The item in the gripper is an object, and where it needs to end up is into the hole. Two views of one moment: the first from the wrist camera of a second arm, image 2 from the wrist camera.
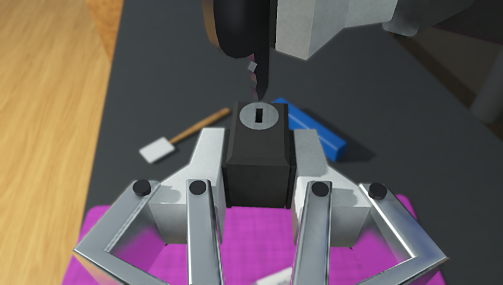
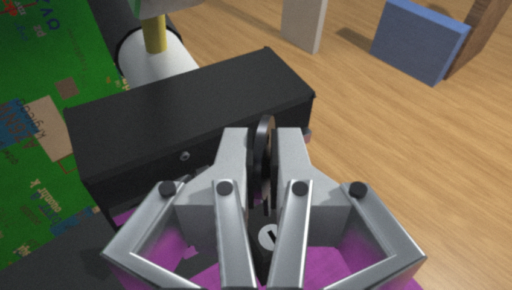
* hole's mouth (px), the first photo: (259,115)
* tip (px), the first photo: (258,98)
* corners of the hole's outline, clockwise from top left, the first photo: (256,108), (262,108), (262,123), (255,122)
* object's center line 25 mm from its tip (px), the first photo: (258,17)
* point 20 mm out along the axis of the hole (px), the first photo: (259,61)
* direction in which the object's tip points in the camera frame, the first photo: [0.02, 0.58, 0.82]
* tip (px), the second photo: (268,214)
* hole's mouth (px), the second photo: (272,237)
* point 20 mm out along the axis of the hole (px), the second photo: (274,210)
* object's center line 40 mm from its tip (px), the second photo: (263,138)
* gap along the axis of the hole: 10.9 mm
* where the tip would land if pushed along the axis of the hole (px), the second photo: (267,228)
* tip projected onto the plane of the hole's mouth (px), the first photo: (258,126)
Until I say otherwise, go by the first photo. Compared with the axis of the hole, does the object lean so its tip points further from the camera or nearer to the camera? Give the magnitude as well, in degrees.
further, 6°
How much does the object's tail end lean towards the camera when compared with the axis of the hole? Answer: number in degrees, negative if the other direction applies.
6
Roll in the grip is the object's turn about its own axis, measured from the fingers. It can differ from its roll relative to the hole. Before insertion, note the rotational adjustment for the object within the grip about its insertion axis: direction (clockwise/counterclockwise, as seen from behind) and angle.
Counterclockwise, 11°
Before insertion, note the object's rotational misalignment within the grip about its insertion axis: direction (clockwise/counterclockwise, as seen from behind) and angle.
Clockwise, 11°
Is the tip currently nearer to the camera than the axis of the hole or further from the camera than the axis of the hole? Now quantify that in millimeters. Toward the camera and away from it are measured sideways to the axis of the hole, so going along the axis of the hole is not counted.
nearer, 4.5 mm
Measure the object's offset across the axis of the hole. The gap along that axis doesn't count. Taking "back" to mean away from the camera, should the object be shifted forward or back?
back
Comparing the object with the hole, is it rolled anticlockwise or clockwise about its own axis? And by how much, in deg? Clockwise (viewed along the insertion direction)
clockwise, 39°
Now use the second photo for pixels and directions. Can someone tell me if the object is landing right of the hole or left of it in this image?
It's landing left of it.
